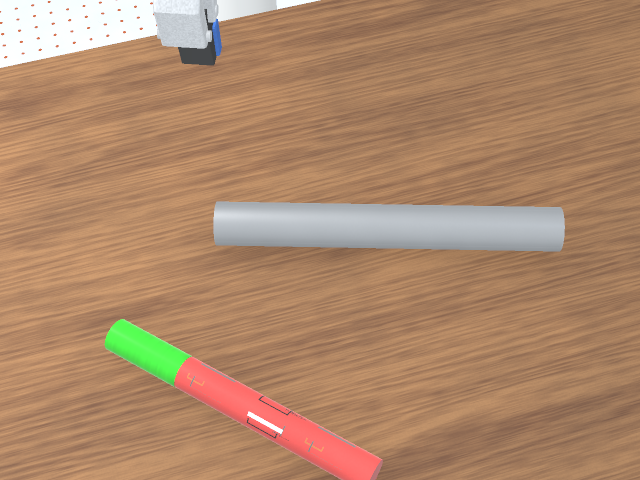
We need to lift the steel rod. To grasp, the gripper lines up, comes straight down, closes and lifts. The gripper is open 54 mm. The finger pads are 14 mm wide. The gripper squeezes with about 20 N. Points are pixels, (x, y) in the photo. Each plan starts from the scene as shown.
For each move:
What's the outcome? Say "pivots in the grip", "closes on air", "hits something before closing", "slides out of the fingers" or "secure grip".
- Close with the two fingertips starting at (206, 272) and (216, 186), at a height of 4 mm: pivots in the grip
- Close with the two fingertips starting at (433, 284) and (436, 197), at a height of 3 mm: secure grip
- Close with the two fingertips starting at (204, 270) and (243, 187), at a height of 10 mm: pivots in the grip
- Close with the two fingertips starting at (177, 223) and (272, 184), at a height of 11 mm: slides out of the fingers
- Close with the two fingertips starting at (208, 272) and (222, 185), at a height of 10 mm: pivots in the grip
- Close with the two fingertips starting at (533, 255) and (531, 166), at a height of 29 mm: closes on air
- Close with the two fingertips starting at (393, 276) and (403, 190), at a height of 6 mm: secure grip
